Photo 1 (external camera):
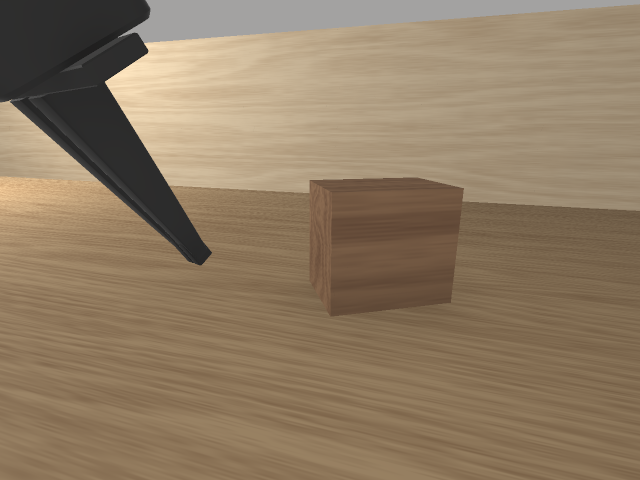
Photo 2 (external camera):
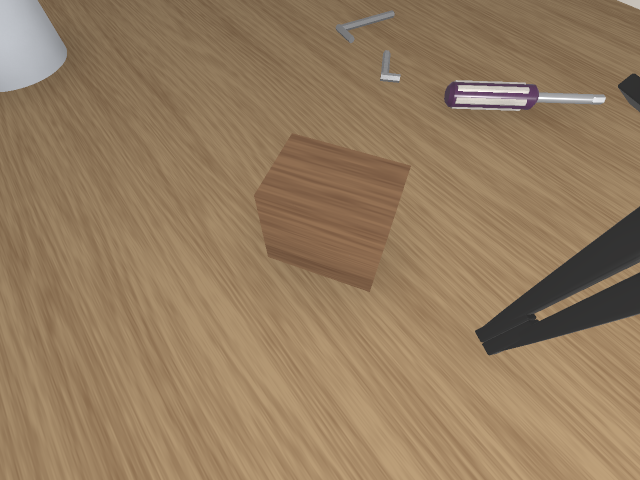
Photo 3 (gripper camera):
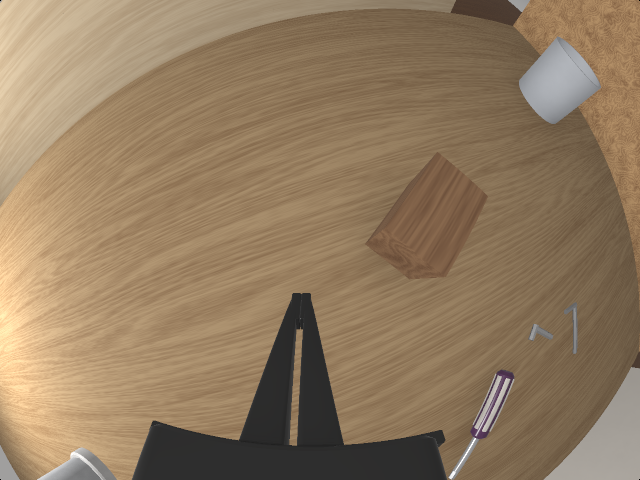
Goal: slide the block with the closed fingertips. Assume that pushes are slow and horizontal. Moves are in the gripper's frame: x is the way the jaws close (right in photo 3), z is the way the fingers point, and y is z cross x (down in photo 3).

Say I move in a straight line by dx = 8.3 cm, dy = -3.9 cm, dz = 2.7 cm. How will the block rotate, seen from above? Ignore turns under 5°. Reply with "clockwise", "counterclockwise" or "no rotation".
no rotation

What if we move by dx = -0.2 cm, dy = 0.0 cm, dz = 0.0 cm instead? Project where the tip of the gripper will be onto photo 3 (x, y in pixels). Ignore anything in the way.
(298, 298)

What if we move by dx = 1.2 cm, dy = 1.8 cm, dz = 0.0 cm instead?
(319, 317)

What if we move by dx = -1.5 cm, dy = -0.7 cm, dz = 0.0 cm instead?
(278, 290)

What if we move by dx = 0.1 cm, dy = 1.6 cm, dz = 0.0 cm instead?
(303, 315)
